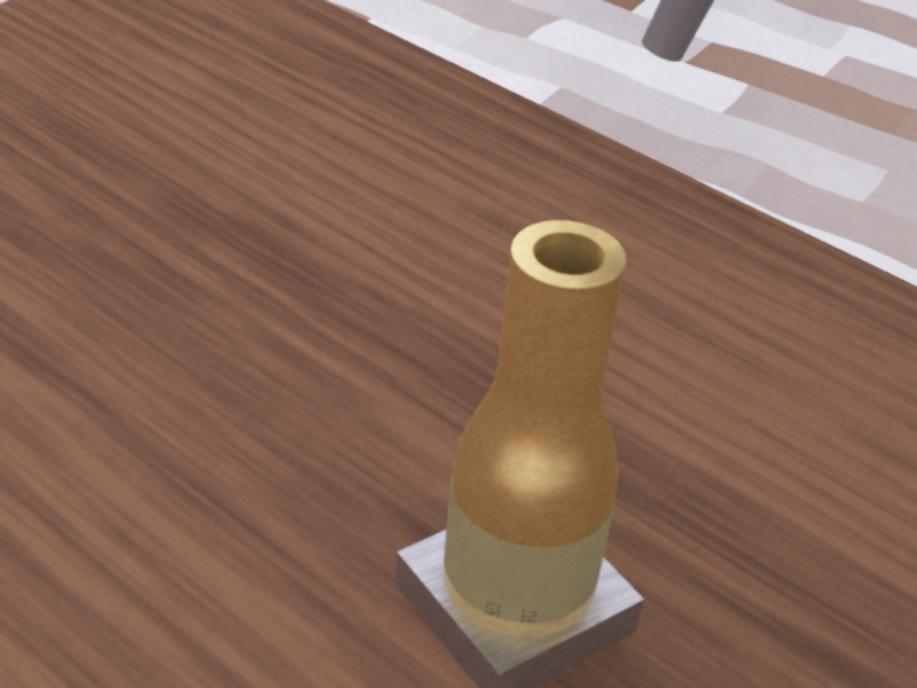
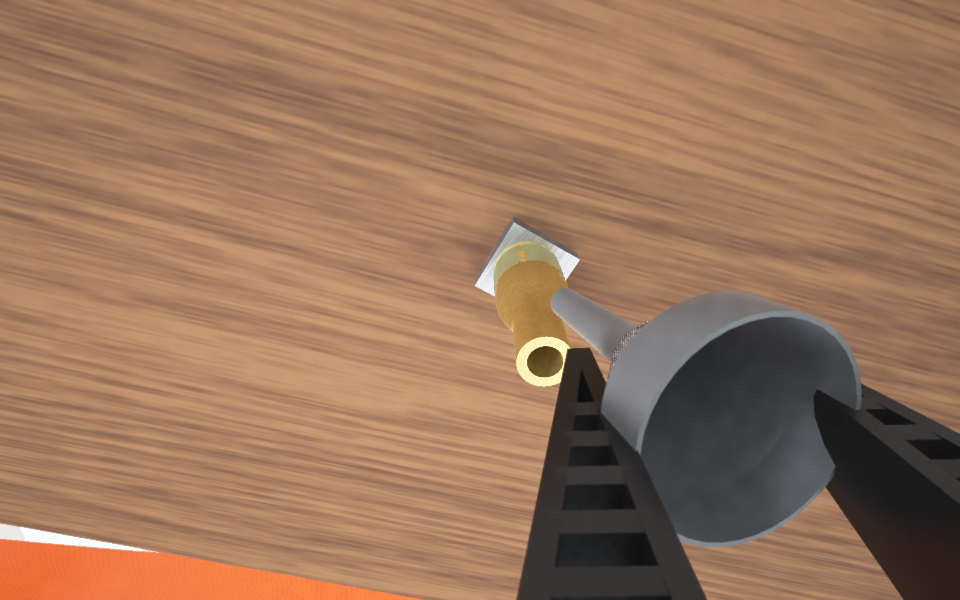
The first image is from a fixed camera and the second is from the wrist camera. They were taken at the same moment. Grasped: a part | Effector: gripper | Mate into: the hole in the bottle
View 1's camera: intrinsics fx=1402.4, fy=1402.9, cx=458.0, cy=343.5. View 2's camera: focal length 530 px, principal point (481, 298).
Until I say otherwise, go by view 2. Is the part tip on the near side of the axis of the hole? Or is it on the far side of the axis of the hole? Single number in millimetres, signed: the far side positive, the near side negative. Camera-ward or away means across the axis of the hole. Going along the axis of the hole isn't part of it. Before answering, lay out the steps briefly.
View 2: leading end at (563, 301), hole at (545, 362)
View 1: leading end at (661, 49), hole at (568, 253)
Let g be the gap along the axis, d the offset away from view 2's camera, and s the offset to the right in view 2
s ≈ 9.3 mm
In view 2 it looks -14.0 mm out along the axis: 0.53 g + 0.85 d - 0.04 s = -14.0
In view 1 it looks 35.4 mm out along the axis: 0.82 g - 0.57 d - 0.01 s = 35.4
Solving: g = 22.4 mm, d = -30.0 mm
Answer: -30.0
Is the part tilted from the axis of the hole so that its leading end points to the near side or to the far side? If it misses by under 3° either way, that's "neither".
far side
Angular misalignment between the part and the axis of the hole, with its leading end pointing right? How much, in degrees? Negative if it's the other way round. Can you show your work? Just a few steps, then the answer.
Leading end at (563, 301)
50 mm back along its center line: (680, 384)
If it were straight, that would be at (605, 425)
The difference has a component of 83.6 px right
At about 6.09 px/mm, that's 83.6 / 6.09 = 13.7 mm
Its tail end leans asin(13.7 / 50) = 16° that way, so its leading end points left
Answer: -16
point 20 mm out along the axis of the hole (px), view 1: (585, 145)
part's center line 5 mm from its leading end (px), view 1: (675, 23)
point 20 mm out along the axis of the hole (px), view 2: (552, 398)
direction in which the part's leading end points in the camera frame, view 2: [-0.25, -0.27, 0.93]
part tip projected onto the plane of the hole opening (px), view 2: (553, 269)
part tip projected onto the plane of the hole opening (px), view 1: (640, 164)
